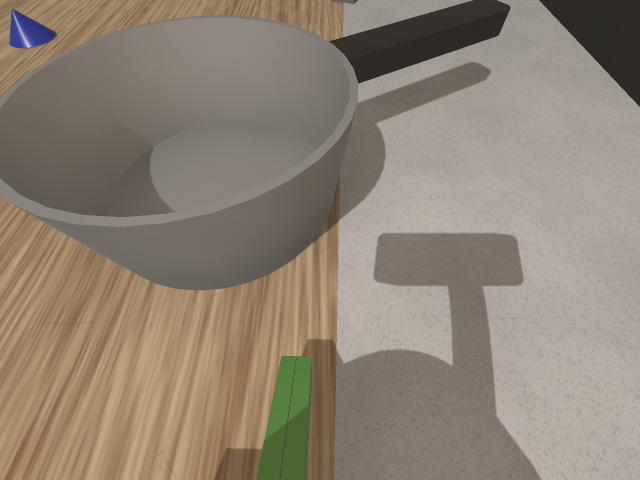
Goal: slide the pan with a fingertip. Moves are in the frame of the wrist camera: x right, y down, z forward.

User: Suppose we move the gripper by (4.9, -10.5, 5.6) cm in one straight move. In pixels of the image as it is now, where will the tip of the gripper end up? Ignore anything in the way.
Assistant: (393, 135)

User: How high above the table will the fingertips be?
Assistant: 2.6 cm

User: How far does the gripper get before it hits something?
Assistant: All the way

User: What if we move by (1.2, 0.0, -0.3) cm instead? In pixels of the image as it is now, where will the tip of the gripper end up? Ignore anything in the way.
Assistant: (331, 372)

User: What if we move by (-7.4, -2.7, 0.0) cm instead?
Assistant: (95, 293)
